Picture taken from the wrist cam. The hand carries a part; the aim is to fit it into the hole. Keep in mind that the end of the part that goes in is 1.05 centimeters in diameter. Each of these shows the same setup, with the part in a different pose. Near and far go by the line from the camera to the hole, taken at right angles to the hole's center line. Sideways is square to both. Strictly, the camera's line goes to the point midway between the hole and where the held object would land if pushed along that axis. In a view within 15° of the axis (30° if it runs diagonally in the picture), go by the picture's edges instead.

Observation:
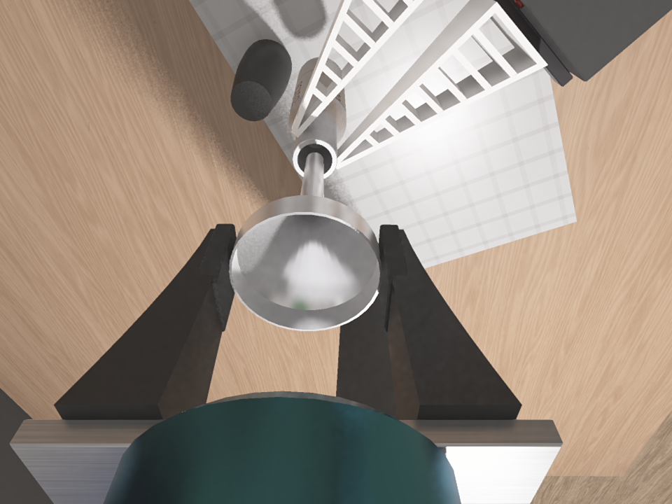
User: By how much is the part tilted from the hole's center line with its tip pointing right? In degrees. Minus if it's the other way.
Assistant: 0
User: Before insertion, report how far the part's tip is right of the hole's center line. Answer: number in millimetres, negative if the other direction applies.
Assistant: 0.0

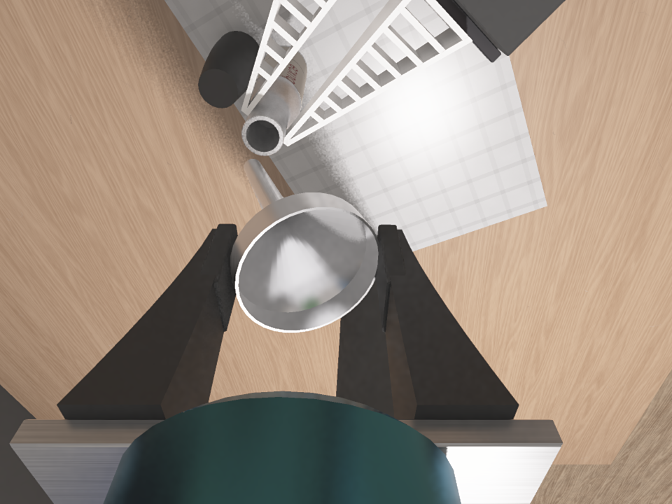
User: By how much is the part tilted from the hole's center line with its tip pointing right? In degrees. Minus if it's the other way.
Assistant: -19
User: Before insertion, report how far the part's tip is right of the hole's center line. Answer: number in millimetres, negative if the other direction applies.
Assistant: 0.0

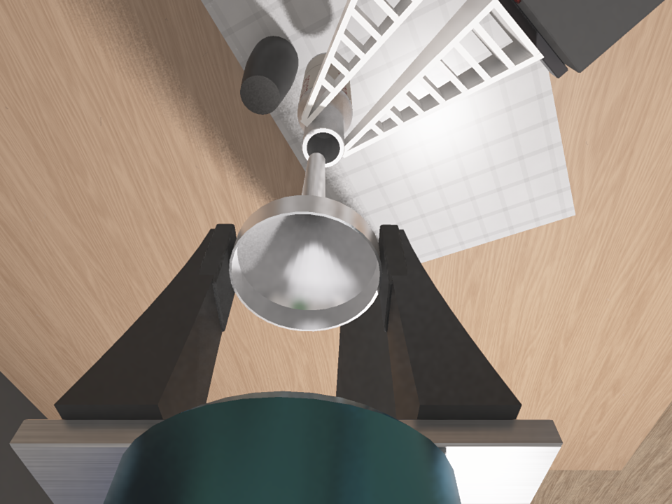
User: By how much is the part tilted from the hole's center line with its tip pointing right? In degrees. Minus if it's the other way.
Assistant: 0
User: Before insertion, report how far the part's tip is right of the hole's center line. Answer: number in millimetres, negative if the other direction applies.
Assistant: -2.9

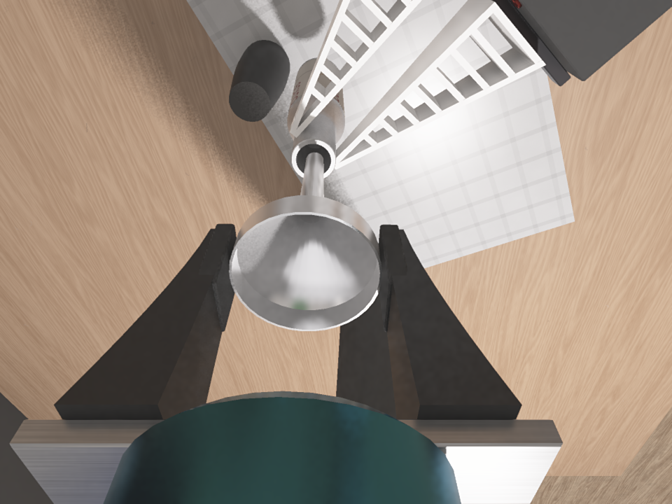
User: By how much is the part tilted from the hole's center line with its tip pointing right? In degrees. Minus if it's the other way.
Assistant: 0
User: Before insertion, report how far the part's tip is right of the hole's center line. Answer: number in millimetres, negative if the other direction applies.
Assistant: +0.6

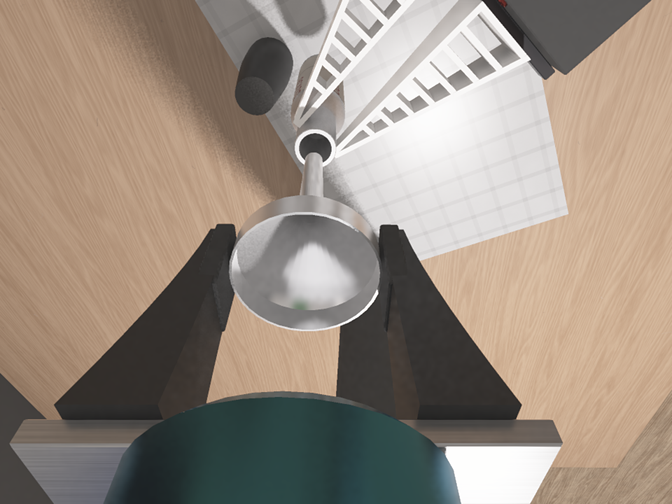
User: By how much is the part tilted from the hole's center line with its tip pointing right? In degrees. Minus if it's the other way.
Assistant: 0
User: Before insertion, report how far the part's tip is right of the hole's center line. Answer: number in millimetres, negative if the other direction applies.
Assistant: -0.3

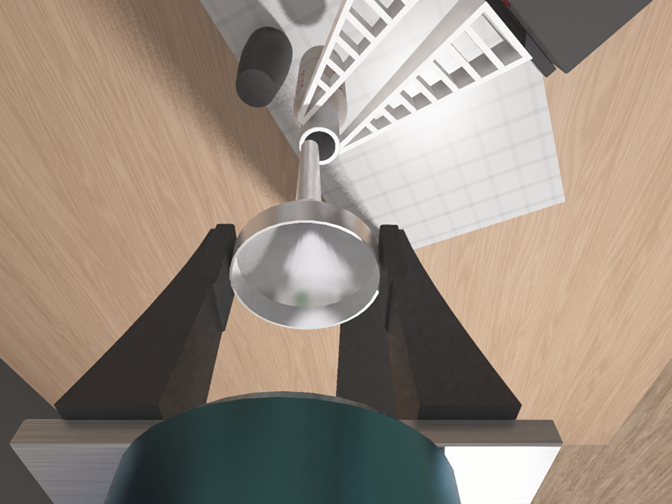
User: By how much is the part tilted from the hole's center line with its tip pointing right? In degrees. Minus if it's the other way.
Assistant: -1
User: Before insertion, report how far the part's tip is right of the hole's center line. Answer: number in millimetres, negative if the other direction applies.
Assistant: -4.8

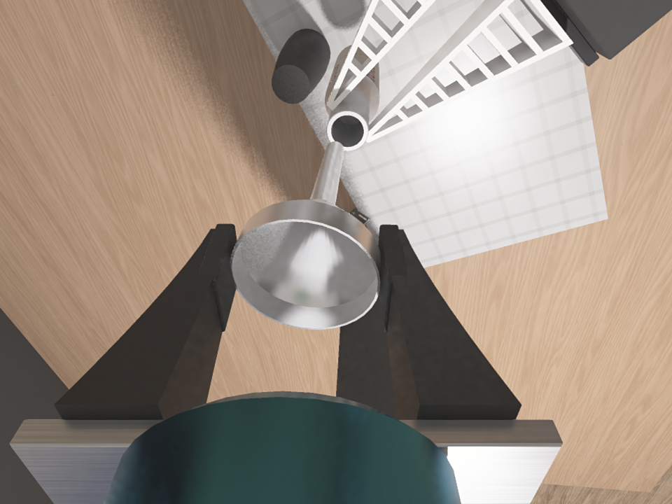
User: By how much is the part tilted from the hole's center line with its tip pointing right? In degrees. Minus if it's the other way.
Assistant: +1
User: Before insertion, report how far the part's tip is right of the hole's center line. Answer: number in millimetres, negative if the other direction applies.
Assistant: -4.4

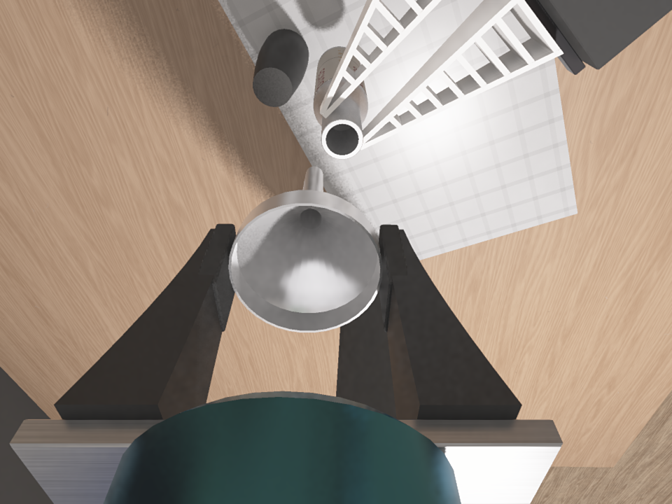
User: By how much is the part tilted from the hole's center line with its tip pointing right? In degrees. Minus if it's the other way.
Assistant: 0
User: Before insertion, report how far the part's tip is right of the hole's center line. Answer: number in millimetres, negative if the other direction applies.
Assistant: -13.7
